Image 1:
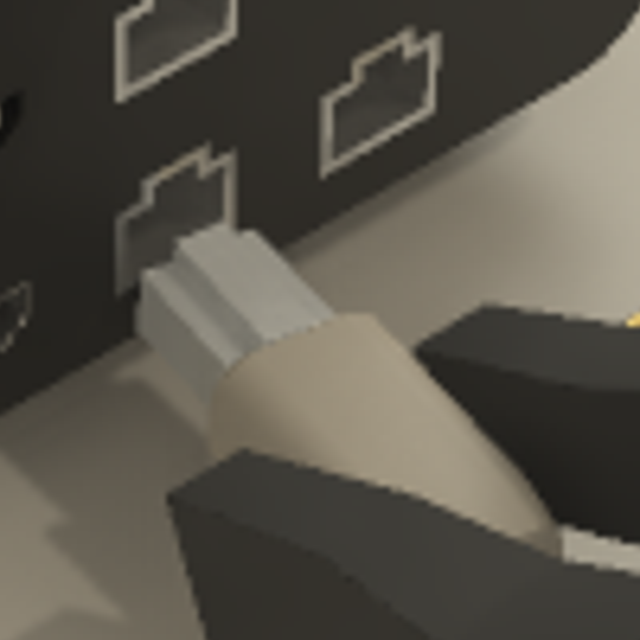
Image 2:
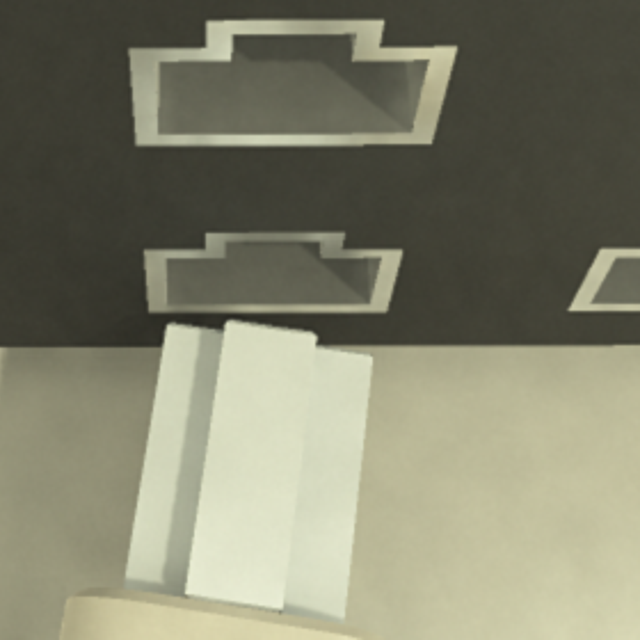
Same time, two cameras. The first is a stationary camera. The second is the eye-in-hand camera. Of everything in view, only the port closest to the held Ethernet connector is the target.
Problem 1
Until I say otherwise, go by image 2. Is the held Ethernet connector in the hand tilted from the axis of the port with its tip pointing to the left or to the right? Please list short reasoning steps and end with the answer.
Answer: Tip at (267, 353)
10 mm back along its center line: (243, 527)
If it were straight, that would be at (272, 527)
The difference has a component of 28.8 px to the left
At about 18.22 px/mm, that's 28.8 / 18.22 = 1.6 mm
Its tail end leans asin(1.6 / 10) = 9° that way, so its tip points to the right
Final answer: right
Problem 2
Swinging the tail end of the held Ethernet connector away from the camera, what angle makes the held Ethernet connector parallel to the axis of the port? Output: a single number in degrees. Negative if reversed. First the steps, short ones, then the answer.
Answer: If it were straight, the held Ethernet connector would be seen about 70° from end-on
It's seen about 73° from end-on
Its tail end leans 73 - 70 = 3° further from the camera, so its tip points nearer to the camera
Final answer: -3
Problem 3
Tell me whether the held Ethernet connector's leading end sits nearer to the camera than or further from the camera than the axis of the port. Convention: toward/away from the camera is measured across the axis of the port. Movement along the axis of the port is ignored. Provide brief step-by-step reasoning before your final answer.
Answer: Image 2: tip at (267, 353), port at (270, 281)
Image 1: tip at (193, 276), port at (174, 222)
Let g be the gap along the axis, d the offset away from image 2's camera, and s the offset to the right in image 2
s ≈ -0.3 mm
In image 2 it looks 4.1 mm out along the axis: 0.92 g + 0.38 d = 4.1
In image 1 it looks 2.8 mm across the axis (down is positive): 0.59 d - 0.8 s = 2.8
Solving: g = 2.7 mm, d = 4.3 mm
Final answer: further
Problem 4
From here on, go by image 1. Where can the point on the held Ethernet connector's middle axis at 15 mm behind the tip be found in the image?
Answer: (289, 381)
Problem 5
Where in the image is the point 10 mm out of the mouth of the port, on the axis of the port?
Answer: (252, 278)
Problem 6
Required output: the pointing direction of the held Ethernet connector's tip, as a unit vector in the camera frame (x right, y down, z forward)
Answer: [-0.54, -0.66, 0.52]
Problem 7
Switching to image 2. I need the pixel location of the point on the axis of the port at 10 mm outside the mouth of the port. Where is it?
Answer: (275, 456)
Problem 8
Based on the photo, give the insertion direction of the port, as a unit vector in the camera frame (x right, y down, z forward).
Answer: [0.00, -0.87, 0.49]
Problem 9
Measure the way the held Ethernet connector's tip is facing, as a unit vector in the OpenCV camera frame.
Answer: [0.15, -0.89, 0.42]
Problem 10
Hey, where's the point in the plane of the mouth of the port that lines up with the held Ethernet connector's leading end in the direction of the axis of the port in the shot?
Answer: (266, 310)
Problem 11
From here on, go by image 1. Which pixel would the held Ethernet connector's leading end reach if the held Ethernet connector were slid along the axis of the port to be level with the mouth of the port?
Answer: (173, 262)
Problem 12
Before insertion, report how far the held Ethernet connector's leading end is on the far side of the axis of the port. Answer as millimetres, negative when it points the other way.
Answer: 3.4
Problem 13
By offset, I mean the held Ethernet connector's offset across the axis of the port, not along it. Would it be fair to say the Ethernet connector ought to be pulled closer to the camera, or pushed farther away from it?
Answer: pulled
